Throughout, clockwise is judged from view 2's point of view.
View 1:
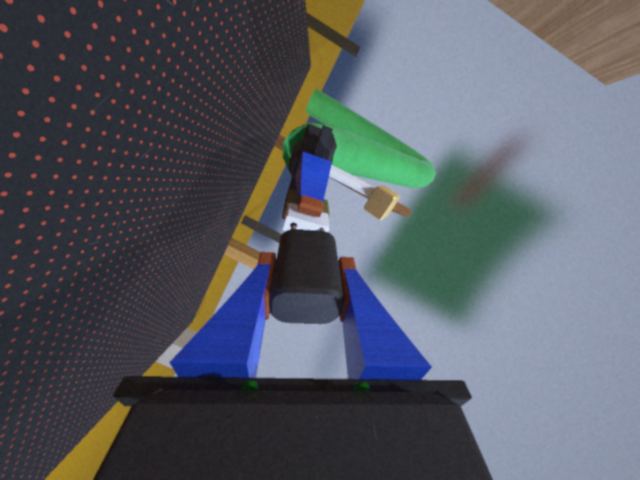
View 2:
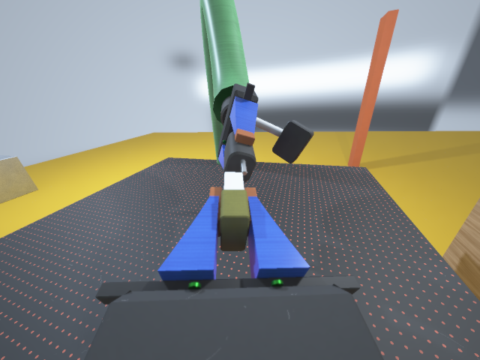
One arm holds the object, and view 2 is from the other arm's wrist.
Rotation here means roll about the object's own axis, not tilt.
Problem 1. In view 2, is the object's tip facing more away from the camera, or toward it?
Toward
